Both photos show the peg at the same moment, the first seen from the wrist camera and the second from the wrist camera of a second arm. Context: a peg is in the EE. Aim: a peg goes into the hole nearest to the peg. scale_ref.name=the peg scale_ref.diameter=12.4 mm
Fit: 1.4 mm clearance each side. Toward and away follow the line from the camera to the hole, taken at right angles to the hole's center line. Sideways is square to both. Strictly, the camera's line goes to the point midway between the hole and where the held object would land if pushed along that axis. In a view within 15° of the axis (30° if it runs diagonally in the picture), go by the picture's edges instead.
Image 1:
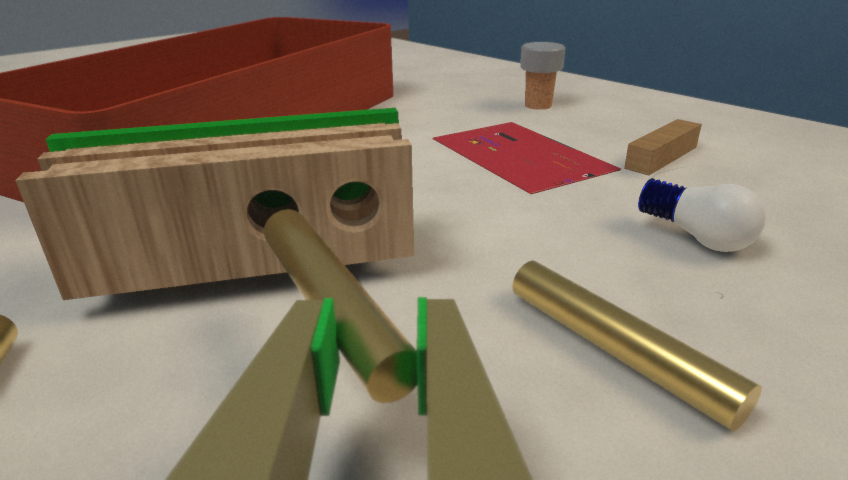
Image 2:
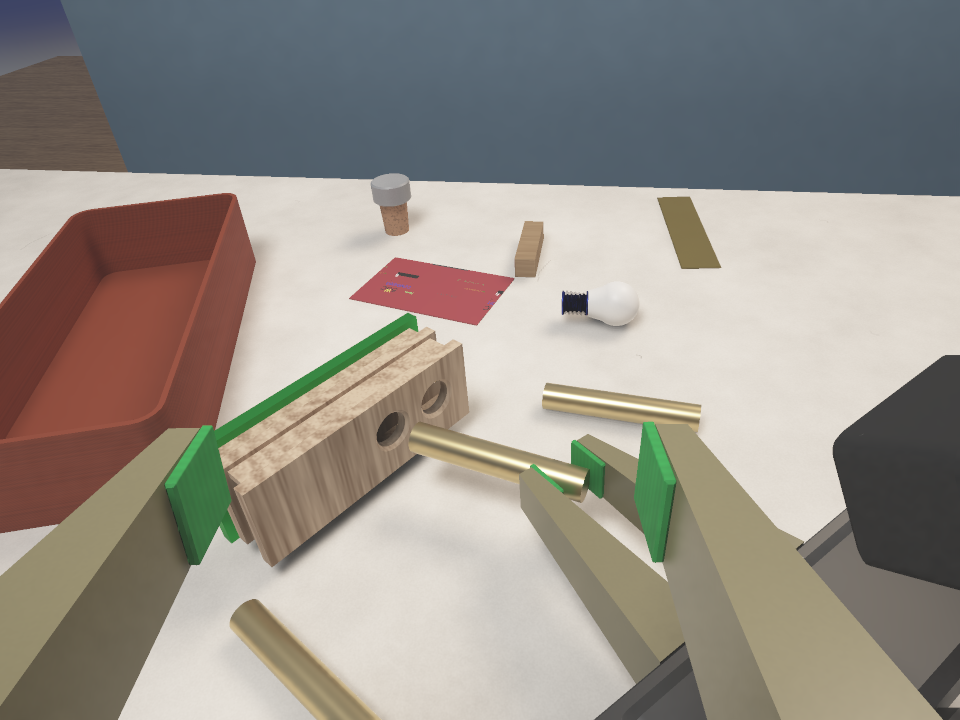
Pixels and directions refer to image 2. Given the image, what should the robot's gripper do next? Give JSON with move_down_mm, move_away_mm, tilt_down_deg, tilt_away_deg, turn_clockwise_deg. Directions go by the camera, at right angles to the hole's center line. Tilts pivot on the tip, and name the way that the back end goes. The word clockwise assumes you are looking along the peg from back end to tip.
{"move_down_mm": 2.7, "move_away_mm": -2.2, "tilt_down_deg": 14, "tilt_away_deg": -10, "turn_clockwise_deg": 0}
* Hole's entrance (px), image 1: (273, 215)
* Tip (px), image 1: (285, 229)
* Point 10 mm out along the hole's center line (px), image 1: (272, 230)
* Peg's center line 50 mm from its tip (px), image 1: (357, 324)
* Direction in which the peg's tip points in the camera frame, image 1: [-0.49, -0.43, 0.76]
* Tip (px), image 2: (416, 436)
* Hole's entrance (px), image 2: (393, 430)
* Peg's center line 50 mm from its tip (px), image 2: (536, 471)
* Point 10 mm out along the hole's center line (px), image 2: (410, 441)
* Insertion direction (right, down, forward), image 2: [-0.75, -0.36, 0.56]
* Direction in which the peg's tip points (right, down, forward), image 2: [-0.91, -0.21, 0.37]
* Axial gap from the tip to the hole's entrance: 10 mm
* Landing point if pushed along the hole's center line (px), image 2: (399, 426)
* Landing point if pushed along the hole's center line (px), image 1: (285, 214)
